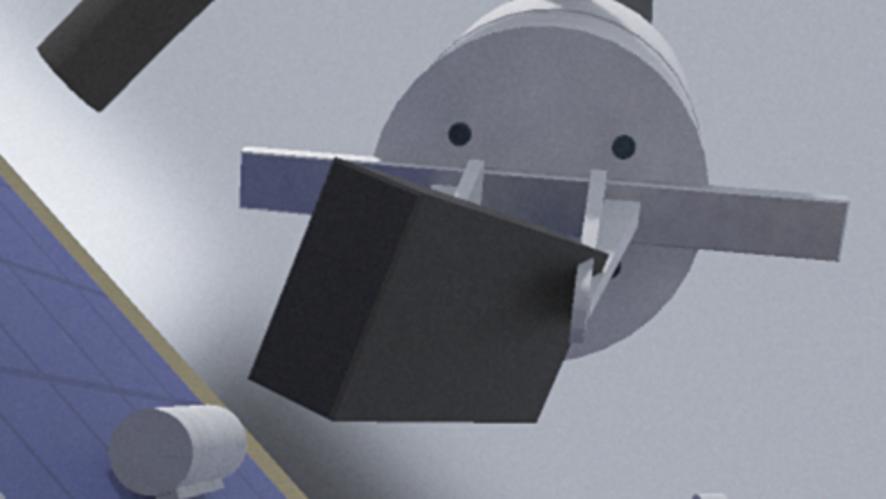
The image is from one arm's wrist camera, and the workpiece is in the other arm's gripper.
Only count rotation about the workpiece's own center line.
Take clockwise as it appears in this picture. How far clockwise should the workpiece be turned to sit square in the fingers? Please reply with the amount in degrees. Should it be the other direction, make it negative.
-18
